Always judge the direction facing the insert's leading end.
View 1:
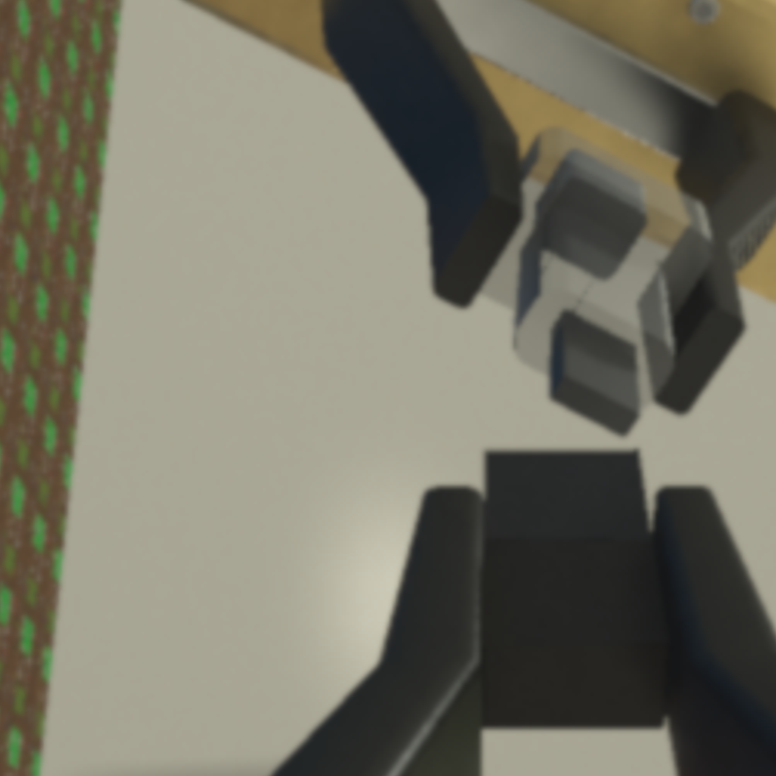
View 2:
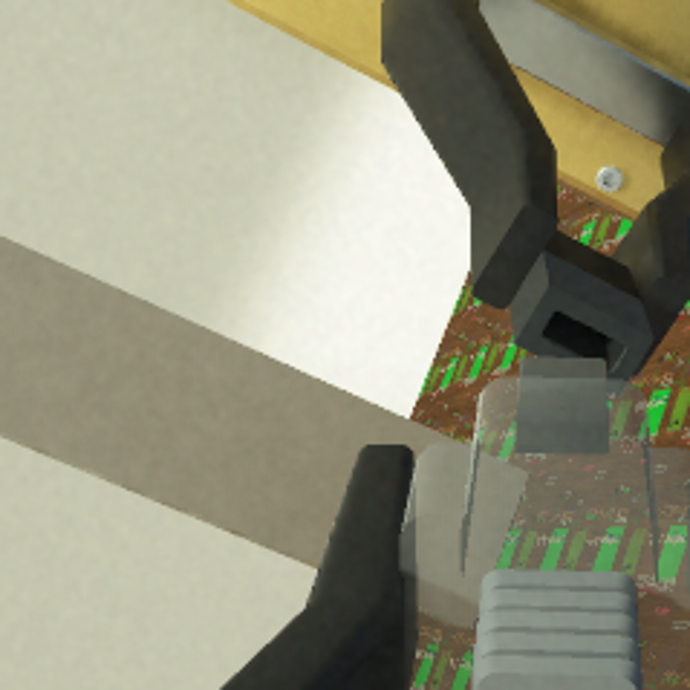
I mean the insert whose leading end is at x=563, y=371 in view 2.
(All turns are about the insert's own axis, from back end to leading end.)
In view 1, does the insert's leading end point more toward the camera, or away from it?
Toward
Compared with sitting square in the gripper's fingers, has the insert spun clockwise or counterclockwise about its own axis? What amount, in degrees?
0.1 deg clockwise
